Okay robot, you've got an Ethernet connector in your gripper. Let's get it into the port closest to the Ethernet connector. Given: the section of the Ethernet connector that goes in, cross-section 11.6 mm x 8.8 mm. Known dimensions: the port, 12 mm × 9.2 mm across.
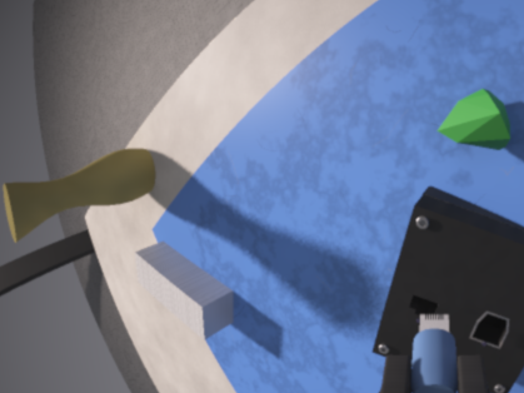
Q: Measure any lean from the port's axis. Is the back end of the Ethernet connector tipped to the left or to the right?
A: right

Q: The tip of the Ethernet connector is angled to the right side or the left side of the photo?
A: It is angled to the left side.

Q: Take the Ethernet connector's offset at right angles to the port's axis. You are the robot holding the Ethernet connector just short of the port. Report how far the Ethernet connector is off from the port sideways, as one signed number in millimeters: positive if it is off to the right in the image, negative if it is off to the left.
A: +6.5 mm

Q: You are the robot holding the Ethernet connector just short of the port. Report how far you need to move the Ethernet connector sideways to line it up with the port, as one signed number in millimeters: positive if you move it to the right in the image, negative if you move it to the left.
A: -6.5 mm

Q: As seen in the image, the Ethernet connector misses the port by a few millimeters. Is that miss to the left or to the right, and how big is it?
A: To the right, 6.5 mm

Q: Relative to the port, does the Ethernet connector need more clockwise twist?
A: Yes.

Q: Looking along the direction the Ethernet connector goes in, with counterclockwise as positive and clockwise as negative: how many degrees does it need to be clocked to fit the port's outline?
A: -17°
